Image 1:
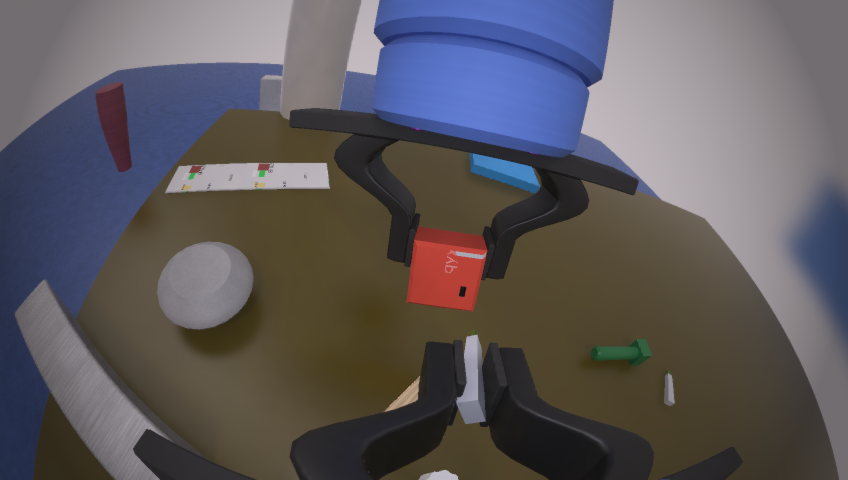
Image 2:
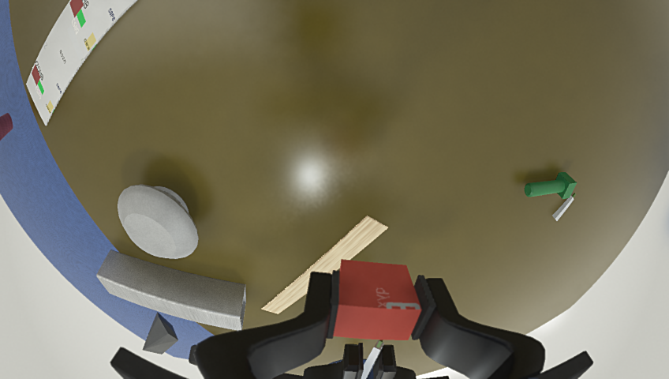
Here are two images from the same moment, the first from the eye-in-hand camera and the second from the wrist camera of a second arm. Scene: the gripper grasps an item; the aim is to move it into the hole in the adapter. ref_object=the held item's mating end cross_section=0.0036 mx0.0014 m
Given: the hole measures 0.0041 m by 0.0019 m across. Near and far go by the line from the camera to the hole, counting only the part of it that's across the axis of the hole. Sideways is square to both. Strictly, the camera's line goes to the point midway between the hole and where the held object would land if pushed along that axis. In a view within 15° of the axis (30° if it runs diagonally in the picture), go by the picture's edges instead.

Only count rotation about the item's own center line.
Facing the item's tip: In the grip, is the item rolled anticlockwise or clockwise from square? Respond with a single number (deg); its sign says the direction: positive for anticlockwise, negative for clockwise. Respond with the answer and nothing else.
-27
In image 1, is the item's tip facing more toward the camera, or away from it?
Away
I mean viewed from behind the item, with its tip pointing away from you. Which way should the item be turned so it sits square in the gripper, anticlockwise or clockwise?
Clockwise
